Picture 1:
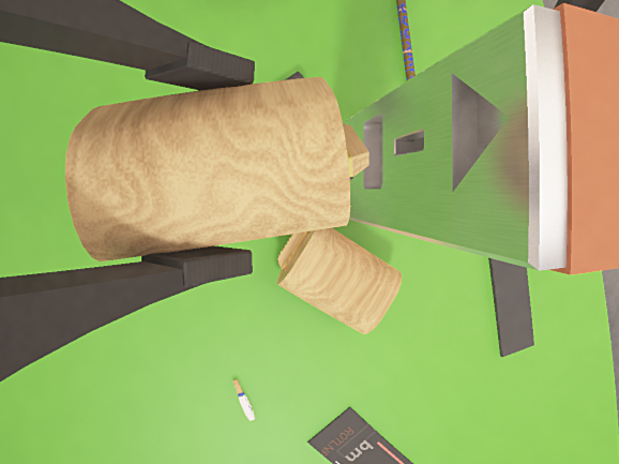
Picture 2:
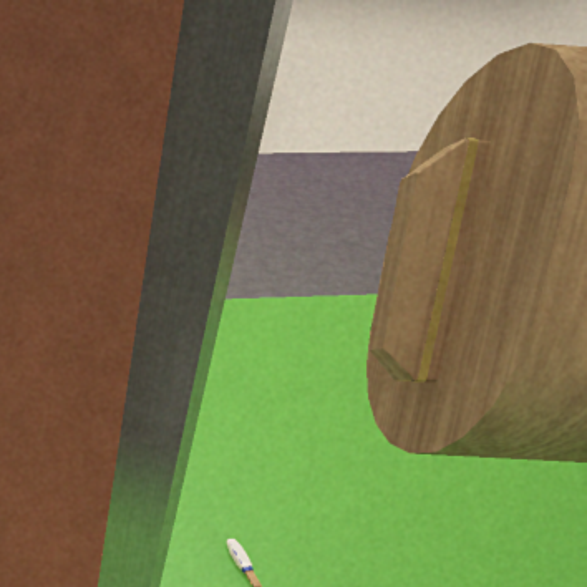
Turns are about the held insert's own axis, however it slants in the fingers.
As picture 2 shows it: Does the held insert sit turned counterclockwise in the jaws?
Yes

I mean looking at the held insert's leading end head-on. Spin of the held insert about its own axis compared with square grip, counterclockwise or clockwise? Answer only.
Counterclockwise

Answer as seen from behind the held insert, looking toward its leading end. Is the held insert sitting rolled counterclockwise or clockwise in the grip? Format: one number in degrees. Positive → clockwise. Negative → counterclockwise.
+26

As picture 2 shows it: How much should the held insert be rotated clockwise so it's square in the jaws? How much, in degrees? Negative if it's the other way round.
+26
